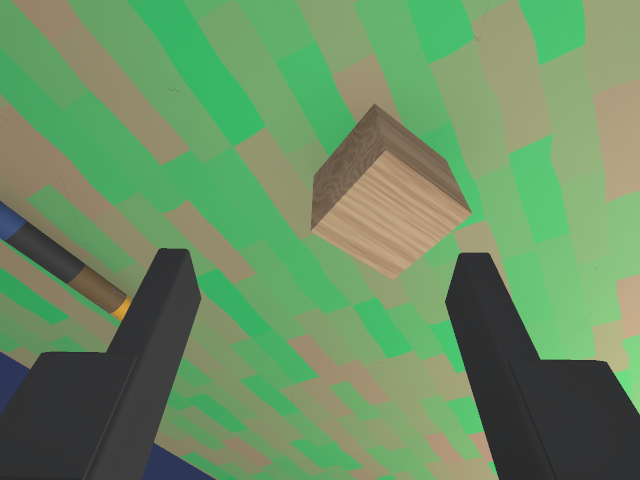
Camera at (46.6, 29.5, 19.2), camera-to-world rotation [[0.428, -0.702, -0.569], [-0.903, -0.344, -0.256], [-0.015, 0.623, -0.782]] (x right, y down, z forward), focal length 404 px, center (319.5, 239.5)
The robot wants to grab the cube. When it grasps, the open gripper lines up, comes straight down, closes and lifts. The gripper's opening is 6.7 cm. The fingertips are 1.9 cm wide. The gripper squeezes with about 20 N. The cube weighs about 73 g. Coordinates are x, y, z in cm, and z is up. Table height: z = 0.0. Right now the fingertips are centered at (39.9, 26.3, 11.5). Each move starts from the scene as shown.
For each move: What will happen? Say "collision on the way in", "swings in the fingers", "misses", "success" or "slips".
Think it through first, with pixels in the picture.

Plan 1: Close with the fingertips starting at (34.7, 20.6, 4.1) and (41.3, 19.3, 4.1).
Open fingertips: (381, 278) and (485, 190)
Their height above the table: 4.1 cm
Way in: clear.
The fingers overlap it by 0.8 cm from their tips.
Width at the pads: 4.9 cm
Once gripped, the pads press on it head-on.
Weight: about 73 g
Center of mass: (383, 192), 2.2 cm horizontally from the middle of where it's gripped
The pads can hold that.
Answer: success

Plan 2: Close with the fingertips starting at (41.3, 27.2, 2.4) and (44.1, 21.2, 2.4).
Open fingertips: (320, 95) and (482, 97)
Their height above the table: 2.4 cm
Way in: clear.
Between the pads: nothing. They close 0.2 cm to the side of it.
Answer: misses

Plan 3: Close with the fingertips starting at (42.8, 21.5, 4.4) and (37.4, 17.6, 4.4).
Open fingertips: (468, 141) and (463, 266)
Their height above the table: 4.4 cm
Way in: clear.
The fingers overlap it by 0.5 cm from their tips.
They meet a corner or a slope.
That's too steep for friction to hold.
Answer: slips

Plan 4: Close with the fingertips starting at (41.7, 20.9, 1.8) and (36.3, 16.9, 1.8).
Open fingertips: (449, 143) and (448, 252)
Their height above the table: 1.8 cm
Way in: clear.
The fingers overlap it by 3.1 cm from their tips.
They meet a corner or a slope.
That's too steep for friction to hold.
Answer: slips

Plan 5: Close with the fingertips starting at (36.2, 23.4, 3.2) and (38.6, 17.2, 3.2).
Open fingertips: (345, 227) and (477, 236)
Their height above the table: 3.2 cm
Way in: a finger hits the cube at (346, 234).
Answer: collision on the way in

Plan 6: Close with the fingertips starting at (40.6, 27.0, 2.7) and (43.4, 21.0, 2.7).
Open fingertips: (317, 115) and (476, 117)
Their height above the table: 2.7 cm
Way in: clear.
The fingers overlap it by 2.3 cm from their tips.
They meet a corner or a slope.
That's too steep for friction to hold.
Answer: slips
